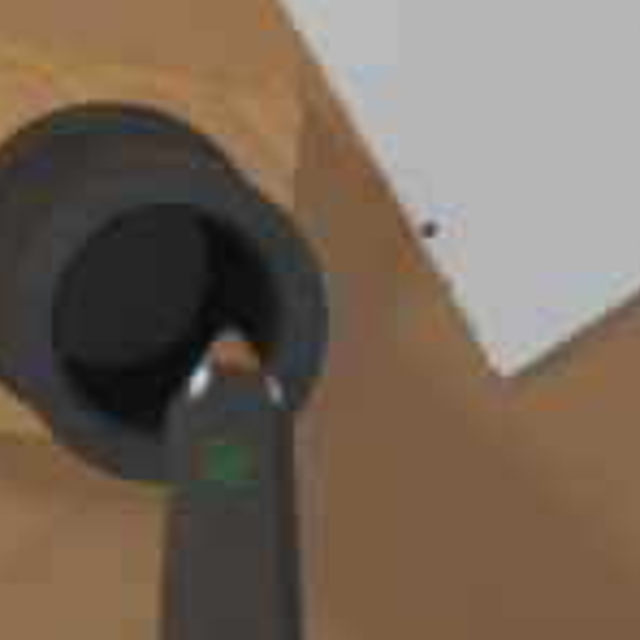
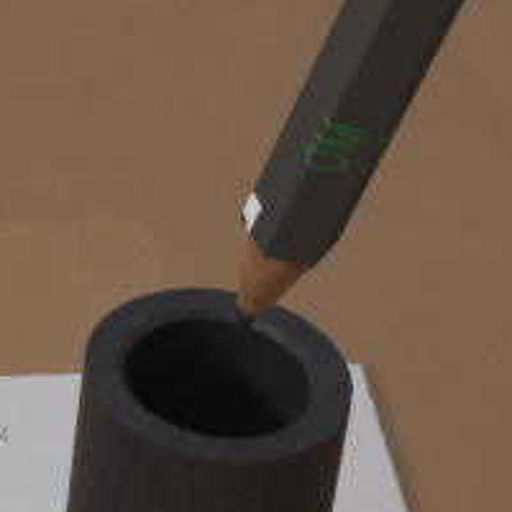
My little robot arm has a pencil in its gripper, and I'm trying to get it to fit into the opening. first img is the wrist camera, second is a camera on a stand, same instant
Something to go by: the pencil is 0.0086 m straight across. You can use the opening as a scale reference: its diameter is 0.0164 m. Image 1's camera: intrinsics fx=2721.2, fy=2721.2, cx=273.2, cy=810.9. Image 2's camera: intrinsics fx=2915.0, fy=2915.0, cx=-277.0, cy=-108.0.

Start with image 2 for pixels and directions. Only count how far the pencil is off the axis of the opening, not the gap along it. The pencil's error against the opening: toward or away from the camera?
Away
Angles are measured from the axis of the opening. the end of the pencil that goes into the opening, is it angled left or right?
left
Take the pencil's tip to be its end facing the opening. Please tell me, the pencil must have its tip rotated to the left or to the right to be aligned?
To the right.
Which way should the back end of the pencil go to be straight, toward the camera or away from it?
Away from the camera, by 13°.
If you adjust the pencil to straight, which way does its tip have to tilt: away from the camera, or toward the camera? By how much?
Toward the camera, 13 degrees
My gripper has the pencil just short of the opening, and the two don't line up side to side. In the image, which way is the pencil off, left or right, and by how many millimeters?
Right, 1.3 mm
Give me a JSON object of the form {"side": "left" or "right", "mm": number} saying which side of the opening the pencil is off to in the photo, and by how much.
{"side": "right", "mm": 1.3}
